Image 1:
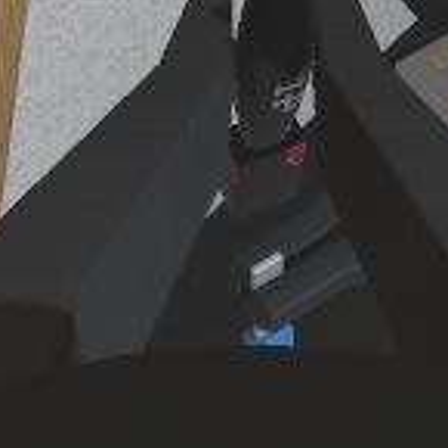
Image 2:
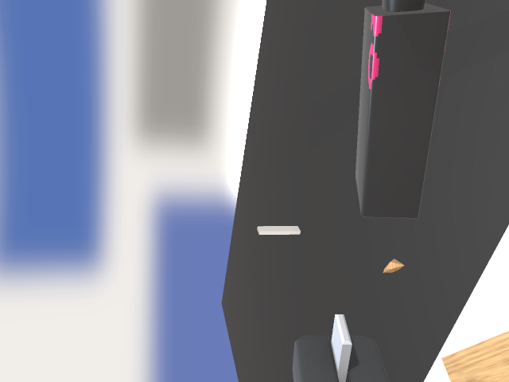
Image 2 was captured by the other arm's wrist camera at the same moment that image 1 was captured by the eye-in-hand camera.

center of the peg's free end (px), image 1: (266, 262)
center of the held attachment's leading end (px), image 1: (257, 192)
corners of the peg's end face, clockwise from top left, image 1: (249, 267), (278, 249), (283, 256), (254, 274)
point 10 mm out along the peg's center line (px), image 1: (266, 238)
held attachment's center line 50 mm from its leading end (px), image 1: (276, 34)
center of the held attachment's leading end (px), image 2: (383, 195)
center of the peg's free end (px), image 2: (343, 327)
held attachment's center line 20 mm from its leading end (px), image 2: (401, 21)
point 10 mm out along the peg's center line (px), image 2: (351, 276)
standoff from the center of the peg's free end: 23.1 mm
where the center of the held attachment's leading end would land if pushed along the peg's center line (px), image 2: (359, 327)
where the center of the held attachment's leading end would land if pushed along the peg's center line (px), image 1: (259, 250)

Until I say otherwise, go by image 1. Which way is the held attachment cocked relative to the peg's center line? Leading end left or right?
left

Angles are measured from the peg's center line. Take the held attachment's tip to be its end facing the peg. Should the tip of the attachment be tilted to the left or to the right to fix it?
The tip should be tilted to the right.

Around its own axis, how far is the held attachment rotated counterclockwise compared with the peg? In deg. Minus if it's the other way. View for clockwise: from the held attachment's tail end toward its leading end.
-9

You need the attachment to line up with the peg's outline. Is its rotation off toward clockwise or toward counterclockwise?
It's off toward clockwise.

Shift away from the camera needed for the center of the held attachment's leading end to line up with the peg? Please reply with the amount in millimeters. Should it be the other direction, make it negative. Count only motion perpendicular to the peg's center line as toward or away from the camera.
-2.1

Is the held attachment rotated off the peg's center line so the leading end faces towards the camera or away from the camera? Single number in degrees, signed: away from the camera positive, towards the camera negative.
3

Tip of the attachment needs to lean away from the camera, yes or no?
No

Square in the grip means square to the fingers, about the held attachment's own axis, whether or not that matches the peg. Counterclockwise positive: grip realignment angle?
-23°

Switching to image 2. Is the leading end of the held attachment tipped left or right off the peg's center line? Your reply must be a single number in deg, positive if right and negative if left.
4

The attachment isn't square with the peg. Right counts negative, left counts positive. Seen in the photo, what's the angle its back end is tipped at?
4°
